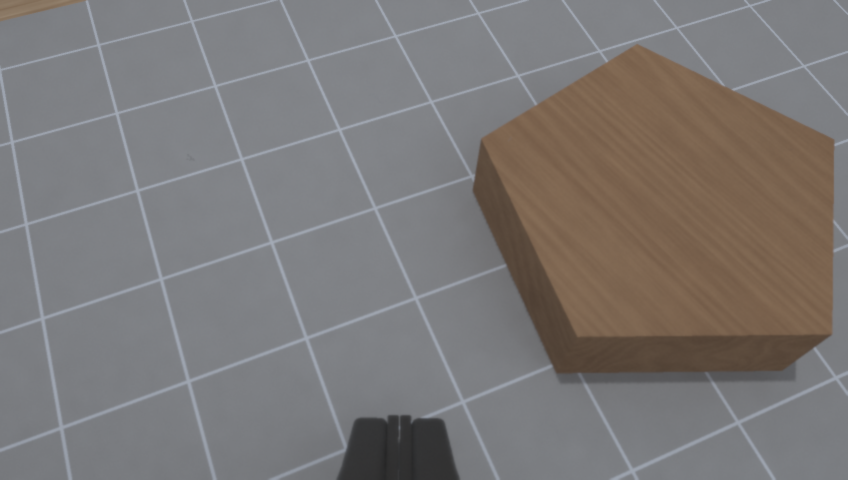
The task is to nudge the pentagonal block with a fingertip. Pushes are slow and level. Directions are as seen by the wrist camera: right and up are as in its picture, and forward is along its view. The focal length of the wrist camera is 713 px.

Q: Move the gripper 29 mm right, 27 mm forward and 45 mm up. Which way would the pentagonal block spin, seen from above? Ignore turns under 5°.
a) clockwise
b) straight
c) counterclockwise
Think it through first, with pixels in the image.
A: The push goes from [399, 445] to [528, 219].
In the image, it goes mostly up.
The center of mass is at [655, 212]. Projected to the push's height, it's at [653, 217].
The push's line passes left of the center of mass.
Pushing up, left of the center of mass, turns it clockwise.
Answer: a
